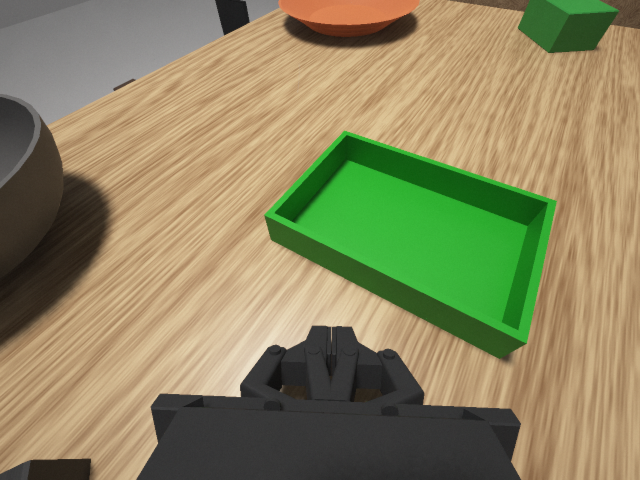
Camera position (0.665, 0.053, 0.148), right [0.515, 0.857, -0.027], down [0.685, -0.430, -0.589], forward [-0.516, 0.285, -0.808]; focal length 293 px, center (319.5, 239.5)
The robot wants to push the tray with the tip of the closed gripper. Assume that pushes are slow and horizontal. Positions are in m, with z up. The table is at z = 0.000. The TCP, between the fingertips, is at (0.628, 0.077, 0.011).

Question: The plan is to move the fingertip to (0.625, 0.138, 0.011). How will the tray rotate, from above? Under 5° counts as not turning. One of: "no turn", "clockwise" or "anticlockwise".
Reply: anticlockwise
